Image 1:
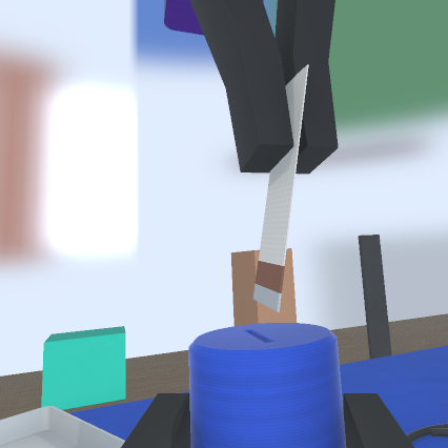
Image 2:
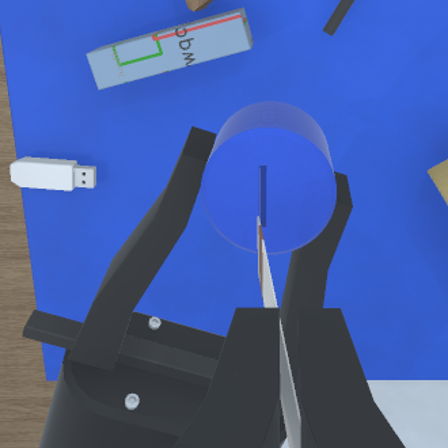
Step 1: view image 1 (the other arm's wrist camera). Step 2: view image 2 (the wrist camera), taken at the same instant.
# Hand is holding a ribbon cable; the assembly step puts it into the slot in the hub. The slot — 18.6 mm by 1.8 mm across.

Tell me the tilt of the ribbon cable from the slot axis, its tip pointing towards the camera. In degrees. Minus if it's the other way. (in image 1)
-1.4
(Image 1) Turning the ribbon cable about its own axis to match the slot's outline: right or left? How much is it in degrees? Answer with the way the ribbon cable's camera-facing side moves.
Left, 1.2 degrees
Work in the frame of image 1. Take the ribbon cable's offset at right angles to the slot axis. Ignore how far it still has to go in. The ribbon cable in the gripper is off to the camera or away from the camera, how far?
To the camera, 9.2 mm.
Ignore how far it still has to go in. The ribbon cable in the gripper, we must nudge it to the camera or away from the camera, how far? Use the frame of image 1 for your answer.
Away from the camera, 9.2 mm.
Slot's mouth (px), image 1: (257, 335)
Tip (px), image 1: (265, 304)
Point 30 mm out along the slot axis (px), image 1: (251, 220)
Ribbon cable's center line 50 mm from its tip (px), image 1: (289, 108)
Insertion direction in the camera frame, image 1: [0.06, 0.98, -0.17]
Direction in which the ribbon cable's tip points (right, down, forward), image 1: [-0.13, 0.98, -0.15]
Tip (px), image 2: (258, 244)
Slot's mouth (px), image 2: (262, 197)
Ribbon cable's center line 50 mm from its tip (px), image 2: (292, 423)
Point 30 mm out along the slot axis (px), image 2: (256, 259)
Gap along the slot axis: 8.6 mm
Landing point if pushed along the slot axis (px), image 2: (260, 228)
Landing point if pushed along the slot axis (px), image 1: (267, 342)
